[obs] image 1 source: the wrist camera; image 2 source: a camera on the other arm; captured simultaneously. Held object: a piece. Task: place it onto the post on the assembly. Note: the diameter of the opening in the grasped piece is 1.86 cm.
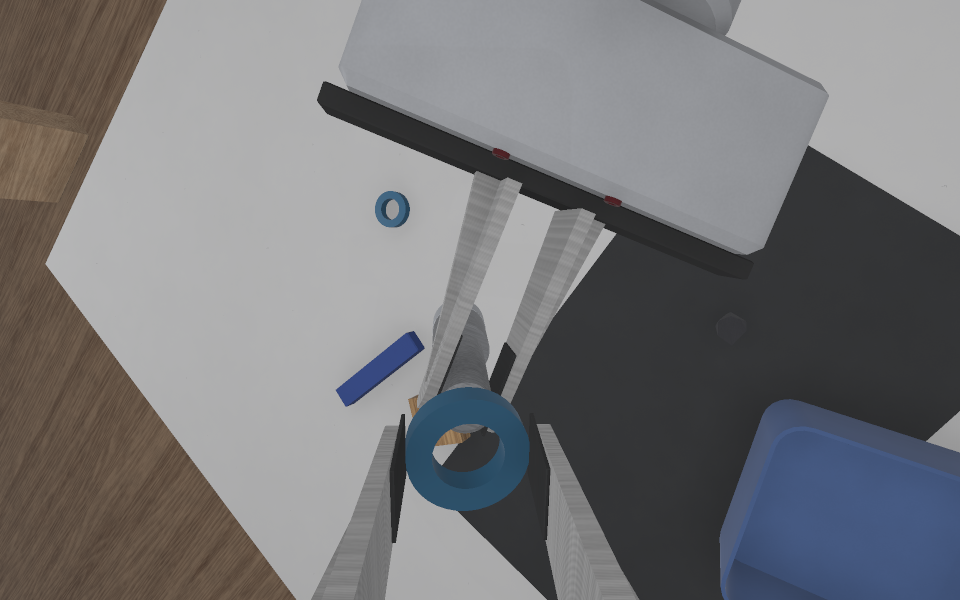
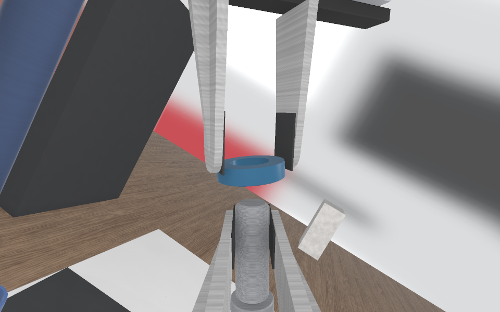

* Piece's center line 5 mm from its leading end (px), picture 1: [467, 451]
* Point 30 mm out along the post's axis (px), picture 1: [471, 472]
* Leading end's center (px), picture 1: [465, 441]
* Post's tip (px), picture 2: [252, 202]
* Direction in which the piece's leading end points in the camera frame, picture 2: [0.07, 0.98, 0.17]
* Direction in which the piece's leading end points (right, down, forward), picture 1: [-0.14, -0.27, 0.95]
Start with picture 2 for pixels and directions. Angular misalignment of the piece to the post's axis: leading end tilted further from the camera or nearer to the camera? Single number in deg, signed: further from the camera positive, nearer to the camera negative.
2
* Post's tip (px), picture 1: [466, 411]
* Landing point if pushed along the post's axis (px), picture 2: [251, 200]
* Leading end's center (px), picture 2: [251, 177]
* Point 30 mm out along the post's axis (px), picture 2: [252, 137]
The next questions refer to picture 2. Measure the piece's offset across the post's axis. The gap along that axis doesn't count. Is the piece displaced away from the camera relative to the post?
Yes
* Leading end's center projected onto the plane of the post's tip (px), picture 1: [463, 420]
